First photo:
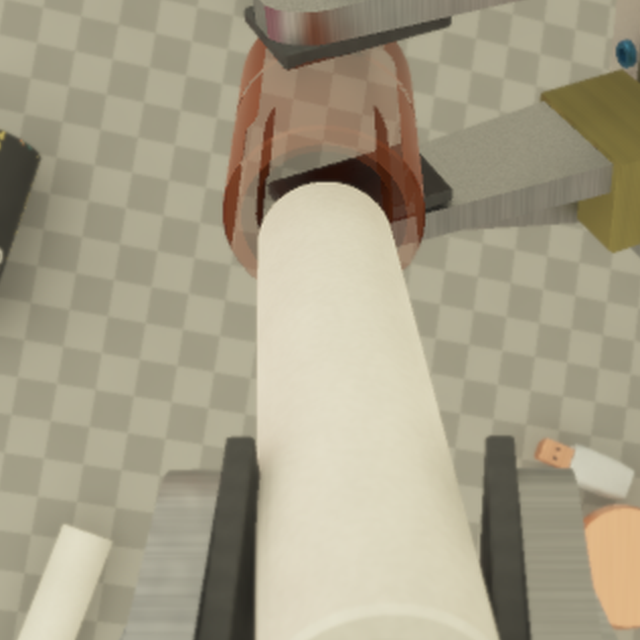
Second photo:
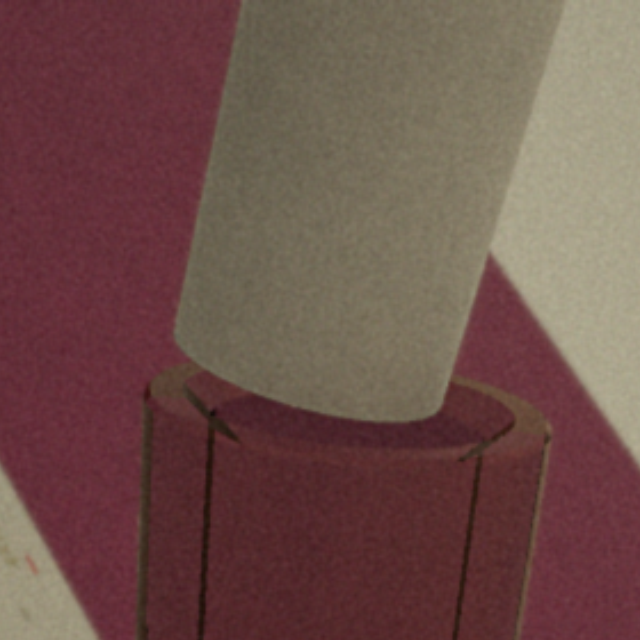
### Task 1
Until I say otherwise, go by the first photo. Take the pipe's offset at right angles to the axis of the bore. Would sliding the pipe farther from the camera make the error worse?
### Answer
Yes
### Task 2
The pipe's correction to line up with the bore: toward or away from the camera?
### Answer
Toward
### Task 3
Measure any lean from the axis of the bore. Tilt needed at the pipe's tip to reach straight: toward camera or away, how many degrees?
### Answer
Toward, 10°
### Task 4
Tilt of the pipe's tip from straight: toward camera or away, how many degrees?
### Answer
Away, 10°
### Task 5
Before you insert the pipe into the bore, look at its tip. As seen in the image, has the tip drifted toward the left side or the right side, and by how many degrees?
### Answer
The left side, 3 degrees
